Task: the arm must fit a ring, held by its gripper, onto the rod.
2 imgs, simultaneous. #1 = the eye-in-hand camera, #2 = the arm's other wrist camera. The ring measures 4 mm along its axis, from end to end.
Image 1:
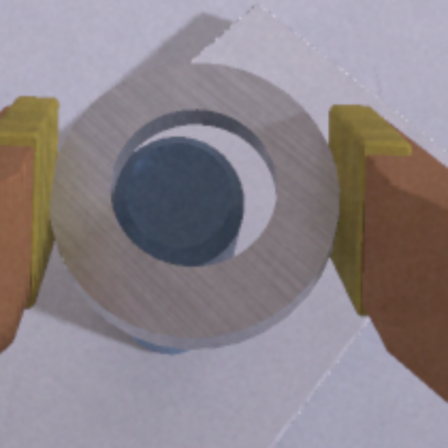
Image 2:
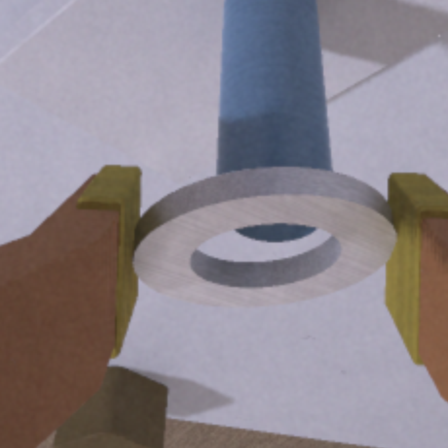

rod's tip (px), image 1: (178,193)
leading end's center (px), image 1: (194,197)
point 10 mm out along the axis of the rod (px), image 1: (181,161)
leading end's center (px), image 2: (263,231)
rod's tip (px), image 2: (275,217)
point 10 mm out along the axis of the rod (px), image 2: (277,280)
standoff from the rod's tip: 3.4 mm
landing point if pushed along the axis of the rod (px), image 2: (262,210)
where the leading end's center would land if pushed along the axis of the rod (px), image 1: (193,206)
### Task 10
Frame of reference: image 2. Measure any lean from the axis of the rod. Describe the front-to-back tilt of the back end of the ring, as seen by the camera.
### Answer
Leaning away from the camera
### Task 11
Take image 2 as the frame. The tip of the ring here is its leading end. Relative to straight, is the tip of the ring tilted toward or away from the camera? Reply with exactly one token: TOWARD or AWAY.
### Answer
TOWARD
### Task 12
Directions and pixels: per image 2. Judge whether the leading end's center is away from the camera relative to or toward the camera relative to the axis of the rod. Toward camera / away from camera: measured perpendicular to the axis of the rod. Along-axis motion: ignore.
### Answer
toward
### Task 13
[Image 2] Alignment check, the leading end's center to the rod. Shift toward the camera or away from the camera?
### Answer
away
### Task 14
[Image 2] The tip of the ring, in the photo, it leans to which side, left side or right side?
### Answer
left
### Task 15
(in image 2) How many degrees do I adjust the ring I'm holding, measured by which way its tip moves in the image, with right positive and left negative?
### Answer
5°
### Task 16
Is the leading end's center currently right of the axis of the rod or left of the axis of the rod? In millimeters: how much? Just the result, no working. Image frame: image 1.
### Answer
right, 2.2 mm
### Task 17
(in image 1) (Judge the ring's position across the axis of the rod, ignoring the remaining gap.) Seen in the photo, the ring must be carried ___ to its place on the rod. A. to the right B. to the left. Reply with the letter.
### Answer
B
